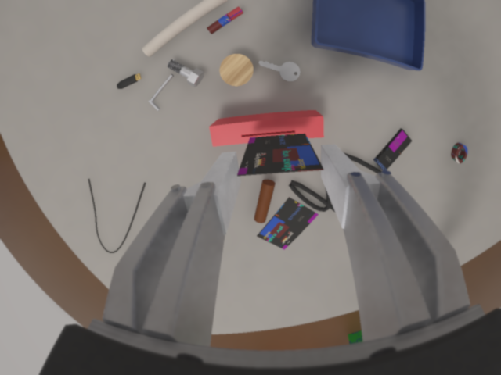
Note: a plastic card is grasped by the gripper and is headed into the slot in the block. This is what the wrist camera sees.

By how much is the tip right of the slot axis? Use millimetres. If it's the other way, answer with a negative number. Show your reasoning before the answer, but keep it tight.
Tip at [277, 135], slot at [268, 133]
Gap along the axis ≈ 11.0 mm
Pushed straight in, it lands at [277, 132]
Its miss has a component of 9.0 px right
Scale that way ≈ 0.98 px/mm
Offset = 9.0 / 0.98 = 9.2 mm
Answer: 9.2
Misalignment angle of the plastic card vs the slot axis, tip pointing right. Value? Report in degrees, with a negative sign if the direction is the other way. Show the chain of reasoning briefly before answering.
Tip at [277, 135]
50 mm back along its center line: [278, 152]
If it were straight, that would be at [278, 152]
The difference has a component of 0.0 px right
At about 1.31 px/mm, that's 0.0 / 1.31 = 0.0 mm
Its back end leans asin(0.0 / 50) = 0° that way
Answer: 0
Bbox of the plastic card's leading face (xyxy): [251, 133, 303, 138]
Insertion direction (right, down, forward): [0.09, -0.48, 0.87]
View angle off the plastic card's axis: 15°
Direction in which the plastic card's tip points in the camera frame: [0.09, -0.48, 0.87]
